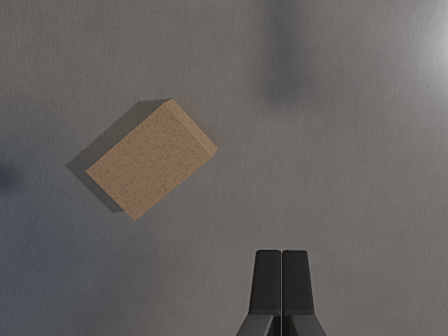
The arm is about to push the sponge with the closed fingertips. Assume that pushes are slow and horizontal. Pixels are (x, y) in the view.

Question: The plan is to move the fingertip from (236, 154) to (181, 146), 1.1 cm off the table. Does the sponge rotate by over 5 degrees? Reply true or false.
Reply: true
